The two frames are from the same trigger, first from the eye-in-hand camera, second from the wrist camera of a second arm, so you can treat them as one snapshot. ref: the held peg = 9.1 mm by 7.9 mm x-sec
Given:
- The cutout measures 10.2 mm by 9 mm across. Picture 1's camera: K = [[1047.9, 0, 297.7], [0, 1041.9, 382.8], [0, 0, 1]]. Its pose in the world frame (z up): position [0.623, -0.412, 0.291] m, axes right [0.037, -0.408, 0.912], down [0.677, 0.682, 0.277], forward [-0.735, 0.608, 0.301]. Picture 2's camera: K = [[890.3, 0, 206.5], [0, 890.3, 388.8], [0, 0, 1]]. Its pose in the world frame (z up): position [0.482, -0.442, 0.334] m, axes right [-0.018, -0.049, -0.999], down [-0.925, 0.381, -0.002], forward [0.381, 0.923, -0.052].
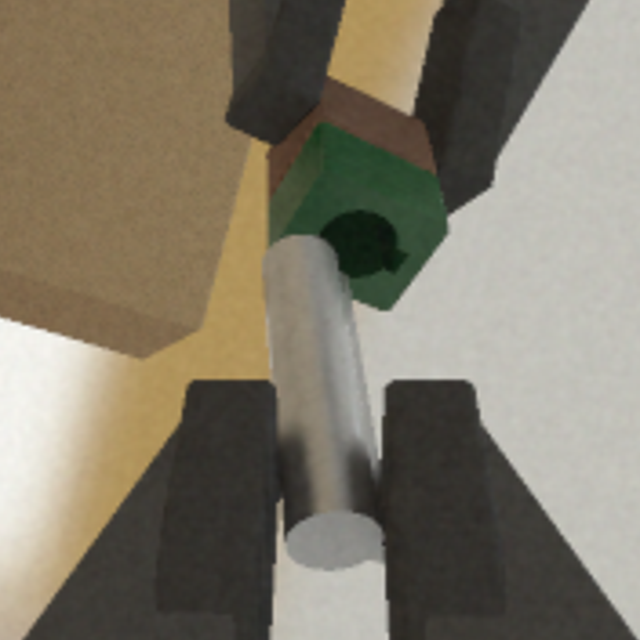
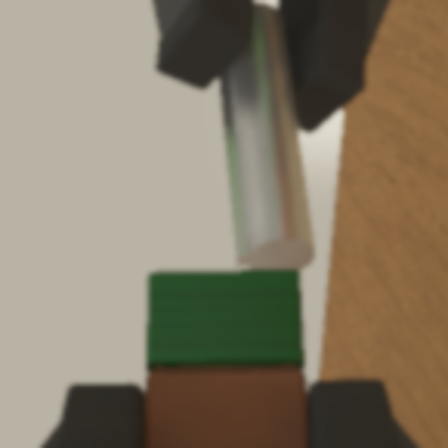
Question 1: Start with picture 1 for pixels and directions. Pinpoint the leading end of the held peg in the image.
(299, 265)

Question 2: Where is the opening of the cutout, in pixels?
(357, 244)

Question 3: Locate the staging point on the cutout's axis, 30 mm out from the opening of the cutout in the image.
(380, 439)

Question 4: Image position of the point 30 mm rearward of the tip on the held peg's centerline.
(327, 489)

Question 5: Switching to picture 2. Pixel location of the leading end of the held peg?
(281, 258)

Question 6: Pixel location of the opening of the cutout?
(224, 300)

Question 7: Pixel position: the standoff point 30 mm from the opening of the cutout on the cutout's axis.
(221, 85)

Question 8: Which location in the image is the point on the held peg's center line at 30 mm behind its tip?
(256, 57)

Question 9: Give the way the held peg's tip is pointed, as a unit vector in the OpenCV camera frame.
[0.07, 0.91, -0.40]

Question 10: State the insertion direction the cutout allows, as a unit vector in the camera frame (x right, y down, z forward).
[0.01, 0.92, -0.38]

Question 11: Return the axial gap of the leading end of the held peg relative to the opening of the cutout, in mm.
6.2 mm

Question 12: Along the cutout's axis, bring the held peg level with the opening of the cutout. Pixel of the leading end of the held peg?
(283, 306)

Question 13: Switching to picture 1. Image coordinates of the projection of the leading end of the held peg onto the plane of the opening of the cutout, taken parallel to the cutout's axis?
(298, 231)

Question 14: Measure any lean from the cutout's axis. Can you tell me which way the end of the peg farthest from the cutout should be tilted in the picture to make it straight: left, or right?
Left

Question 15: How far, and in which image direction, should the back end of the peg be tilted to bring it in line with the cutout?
2.7° to the left

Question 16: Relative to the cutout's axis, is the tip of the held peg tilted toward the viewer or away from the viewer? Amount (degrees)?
Toward, 3.0°

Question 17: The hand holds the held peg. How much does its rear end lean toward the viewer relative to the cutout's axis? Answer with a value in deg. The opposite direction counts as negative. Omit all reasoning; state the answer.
-3.0

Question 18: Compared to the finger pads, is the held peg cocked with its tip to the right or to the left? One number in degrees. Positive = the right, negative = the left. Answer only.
-5.7

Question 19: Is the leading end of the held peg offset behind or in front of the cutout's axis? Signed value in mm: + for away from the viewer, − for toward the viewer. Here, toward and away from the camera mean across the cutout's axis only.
-2.4

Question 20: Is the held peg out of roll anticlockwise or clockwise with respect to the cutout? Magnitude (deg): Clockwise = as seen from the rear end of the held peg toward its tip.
Clockwise, 0.8°

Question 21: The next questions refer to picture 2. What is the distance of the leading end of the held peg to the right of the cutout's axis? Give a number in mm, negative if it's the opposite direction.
6.6

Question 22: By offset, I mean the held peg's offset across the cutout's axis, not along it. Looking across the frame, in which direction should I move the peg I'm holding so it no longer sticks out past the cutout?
To the left.
